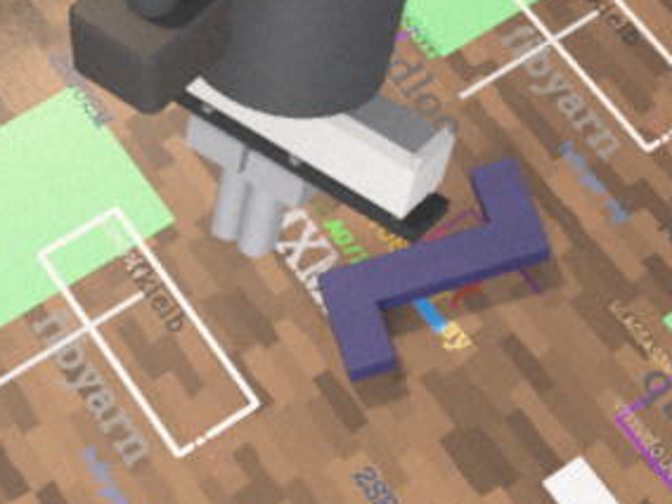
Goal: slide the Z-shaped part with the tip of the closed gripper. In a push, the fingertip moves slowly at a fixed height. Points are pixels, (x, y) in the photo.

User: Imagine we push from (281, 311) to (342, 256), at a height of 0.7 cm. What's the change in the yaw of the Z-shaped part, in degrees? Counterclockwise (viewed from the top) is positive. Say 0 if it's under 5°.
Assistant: -14
